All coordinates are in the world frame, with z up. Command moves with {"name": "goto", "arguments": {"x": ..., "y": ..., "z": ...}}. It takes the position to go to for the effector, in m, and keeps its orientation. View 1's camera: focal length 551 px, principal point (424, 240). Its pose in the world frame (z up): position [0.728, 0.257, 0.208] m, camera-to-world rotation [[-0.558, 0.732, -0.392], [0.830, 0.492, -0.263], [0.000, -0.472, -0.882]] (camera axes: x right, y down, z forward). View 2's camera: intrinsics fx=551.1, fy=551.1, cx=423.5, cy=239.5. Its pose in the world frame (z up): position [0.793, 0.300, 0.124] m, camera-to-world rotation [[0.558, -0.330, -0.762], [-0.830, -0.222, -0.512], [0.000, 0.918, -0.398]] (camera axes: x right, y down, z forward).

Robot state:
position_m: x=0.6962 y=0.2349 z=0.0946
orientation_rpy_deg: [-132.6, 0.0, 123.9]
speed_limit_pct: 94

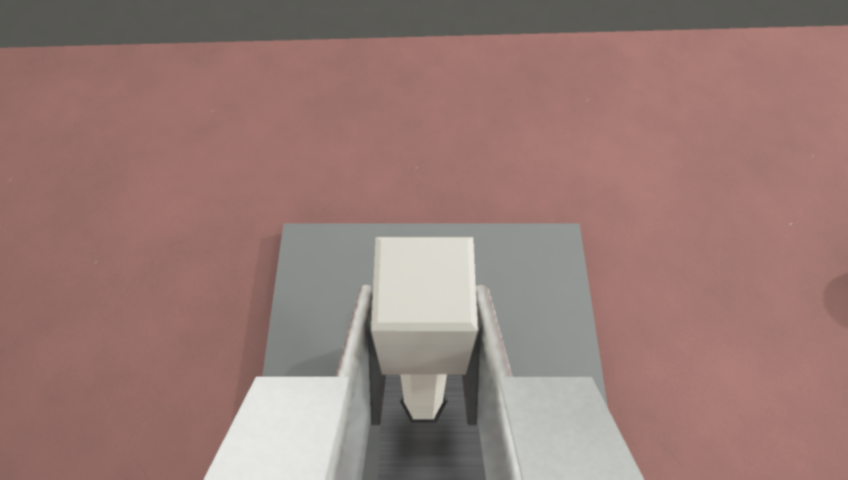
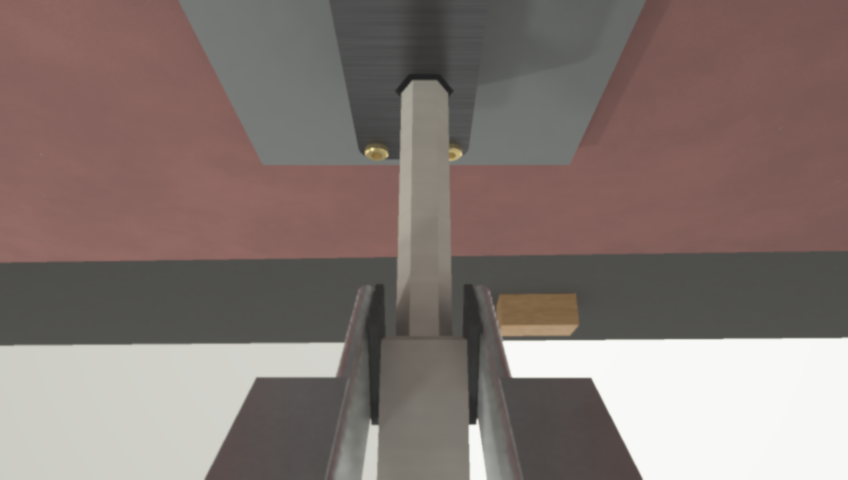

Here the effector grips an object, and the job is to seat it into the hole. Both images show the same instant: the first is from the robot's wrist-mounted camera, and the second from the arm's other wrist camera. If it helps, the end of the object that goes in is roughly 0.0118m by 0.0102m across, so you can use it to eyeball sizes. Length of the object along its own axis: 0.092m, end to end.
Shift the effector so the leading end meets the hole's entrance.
{"name": "goto", "arguments": {"x": 0.6955, "y": 0.2346, "z": 0.0933}}
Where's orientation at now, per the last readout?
[-132.6, 0.0, 123.9]
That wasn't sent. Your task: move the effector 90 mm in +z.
{"name": "goto", "arguments": {"x": 0.6962, "y": 0.2349, "z": 0.1846}}
